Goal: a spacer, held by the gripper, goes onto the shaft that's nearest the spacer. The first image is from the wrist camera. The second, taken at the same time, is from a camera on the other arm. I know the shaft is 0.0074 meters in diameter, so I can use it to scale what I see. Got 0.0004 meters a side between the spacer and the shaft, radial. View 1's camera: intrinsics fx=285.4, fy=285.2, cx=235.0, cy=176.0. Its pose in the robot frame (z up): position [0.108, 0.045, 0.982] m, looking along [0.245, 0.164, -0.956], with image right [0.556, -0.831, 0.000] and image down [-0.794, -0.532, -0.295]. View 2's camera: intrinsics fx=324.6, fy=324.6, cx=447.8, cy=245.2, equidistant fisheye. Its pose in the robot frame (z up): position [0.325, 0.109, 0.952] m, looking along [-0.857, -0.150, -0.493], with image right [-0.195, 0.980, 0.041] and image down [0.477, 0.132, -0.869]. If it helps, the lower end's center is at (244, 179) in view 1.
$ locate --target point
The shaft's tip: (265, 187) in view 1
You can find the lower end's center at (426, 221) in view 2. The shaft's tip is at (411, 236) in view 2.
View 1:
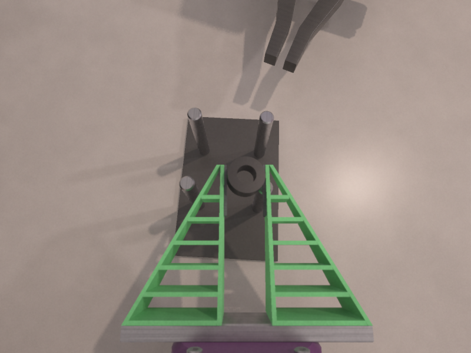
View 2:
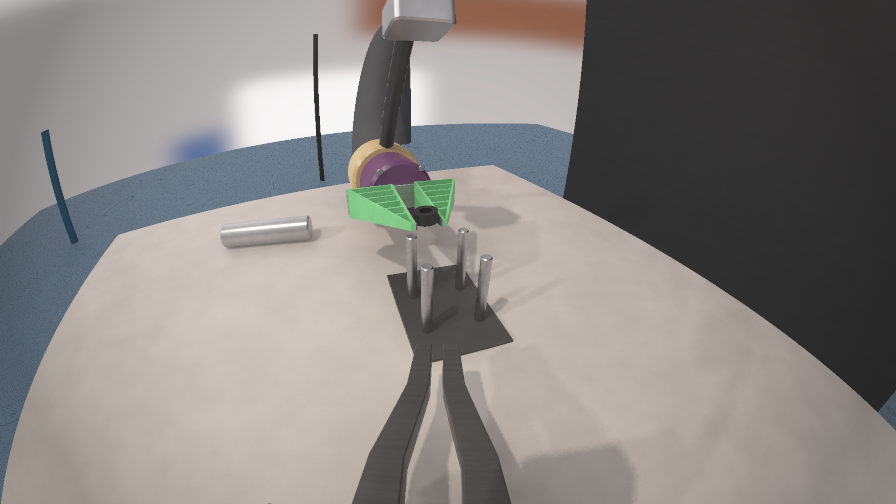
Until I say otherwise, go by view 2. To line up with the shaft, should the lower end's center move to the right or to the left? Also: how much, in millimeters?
left, 9.9 mm
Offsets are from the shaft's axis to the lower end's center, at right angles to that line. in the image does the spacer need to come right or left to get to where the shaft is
left
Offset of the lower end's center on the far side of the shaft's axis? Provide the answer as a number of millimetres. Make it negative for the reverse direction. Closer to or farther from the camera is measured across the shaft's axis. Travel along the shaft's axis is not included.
+2.4
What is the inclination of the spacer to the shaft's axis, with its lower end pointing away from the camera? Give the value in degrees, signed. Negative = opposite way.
+1
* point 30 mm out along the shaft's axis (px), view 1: (273, 166)
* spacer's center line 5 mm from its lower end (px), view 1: (245, 176)
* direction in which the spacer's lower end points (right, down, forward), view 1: [-0.10, 0.29, 0.95]
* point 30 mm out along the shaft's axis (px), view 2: (410, 193)
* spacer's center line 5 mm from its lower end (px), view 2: (425, 214)
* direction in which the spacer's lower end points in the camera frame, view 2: [0.05, 0.85, 0.52]
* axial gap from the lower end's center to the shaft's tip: 9.7 mm
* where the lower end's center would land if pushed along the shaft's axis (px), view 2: (426, 234)
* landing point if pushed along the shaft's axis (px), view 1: (243, 185)
